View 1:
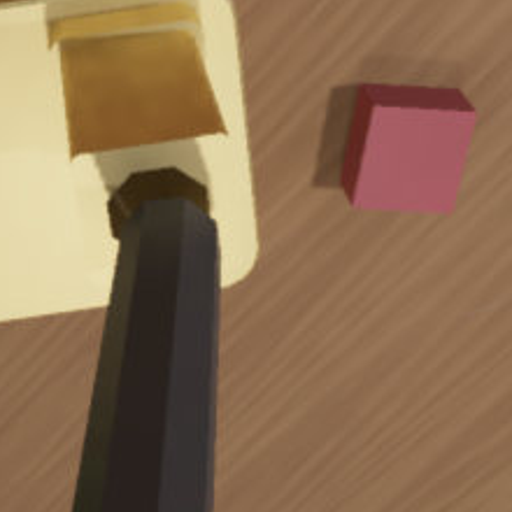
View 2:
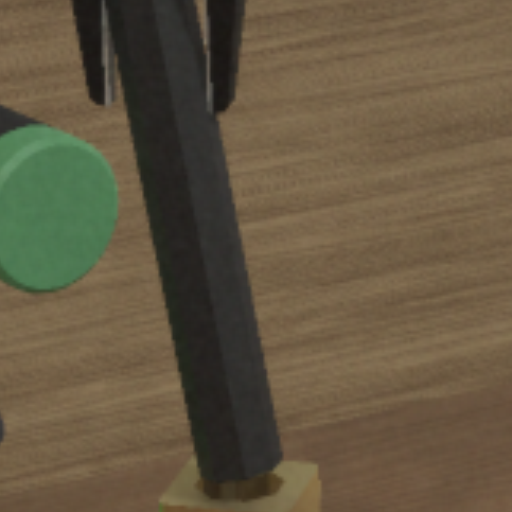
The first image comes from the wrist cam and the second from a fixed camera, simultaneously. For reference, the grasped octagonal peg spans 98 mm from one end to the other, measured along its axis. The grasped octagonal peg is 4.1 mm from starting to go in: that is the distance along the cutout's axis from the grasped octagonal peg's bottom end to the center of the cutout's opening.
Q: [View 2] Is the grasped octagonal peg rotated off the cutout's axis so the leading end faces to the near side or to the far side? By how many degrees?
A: 6.5° to the near side
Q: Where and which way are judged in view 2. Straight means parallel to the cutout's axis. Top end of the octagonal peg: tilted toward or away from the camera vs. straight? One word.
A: away
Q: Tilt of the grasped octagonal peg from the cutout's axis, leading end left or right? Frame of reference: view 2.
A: right
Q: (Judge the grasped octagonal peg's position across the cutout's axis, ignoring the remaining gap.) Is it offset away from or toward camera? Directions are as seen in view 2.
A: Toward
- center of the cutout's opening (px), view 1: (158, 212)
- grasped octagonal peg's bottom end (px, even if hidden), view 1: (171, 238)
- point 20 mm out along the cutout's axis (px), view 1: (175, 291)
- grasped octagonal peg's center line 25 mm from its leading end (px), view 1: (161, 340)
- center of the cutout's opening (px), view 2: (239, 483)
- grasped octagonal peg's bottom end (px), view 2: (242, 469)
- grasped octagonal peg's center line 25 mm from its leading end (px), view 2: (218, 347)
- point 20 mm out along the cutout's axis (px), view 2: (237, 388)
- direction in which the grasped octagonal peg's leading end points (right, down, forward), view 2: [0.18, 0.93, 0.32]
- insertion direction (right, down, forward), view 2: [0.02, 0.91, 0.42]
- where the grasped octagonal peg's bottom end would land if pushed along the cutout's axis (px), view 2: (242, 489)
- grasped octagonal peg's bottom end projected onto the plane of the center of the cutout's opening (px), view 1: (168, 223)
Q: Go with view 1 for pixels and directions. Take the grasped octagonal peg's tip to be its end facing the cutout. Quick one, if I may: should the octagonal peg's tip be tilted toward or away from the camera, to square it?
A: Toward
